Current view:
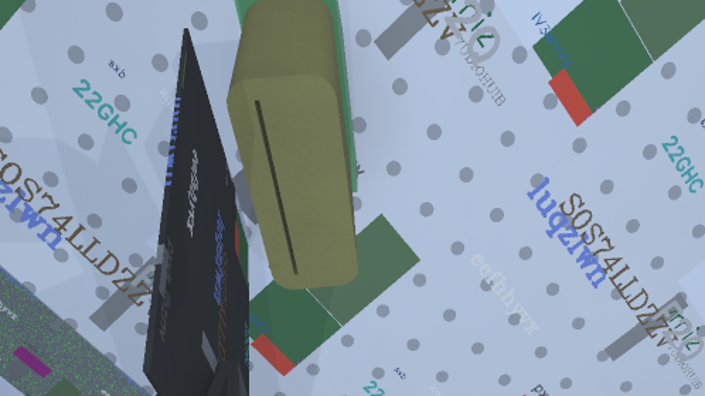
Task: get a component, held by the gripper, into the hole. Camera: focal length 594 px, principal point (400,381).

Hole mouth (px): (279,198)
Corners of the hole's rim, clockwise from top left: (255,105), (260,104), (297,271), (293,272)
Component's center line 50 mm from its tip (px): (215,301)
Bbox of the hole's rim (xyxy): [255, 104, 297, 272]
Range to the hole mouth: 17.7 cm
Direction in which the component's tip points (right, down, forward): [-0.15, -0.82, 0.56]
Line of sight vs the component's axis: 34.0 degrees
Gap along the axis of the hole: 11 mm
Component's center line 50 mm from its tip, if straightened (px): (193,281)
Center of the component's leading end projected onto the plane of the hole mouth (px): (225,124)

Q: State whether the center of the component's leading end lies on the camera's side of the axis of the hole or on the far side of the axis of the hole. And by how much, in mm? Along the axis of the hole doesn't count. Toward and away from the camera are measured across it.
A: Camera's side, 18 mm

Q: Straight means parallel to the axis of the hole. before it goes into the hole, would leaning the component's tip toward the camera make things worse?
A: yes

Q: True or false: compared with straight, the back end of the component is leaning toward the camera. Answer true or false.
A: false

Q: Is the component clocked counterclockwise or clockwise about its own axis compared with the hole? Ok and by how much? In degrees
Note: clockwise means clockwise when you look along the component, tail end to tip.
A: Clockwise, 1.1 degrees

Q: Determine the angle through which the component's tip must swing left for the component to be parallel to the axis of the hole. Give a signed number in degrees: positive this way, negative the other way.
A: -4.8

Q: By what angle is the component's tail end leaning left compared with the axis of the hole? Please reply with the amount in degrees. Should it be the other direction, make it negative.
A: -4.8
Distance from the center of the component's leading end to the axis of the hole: 24 mm
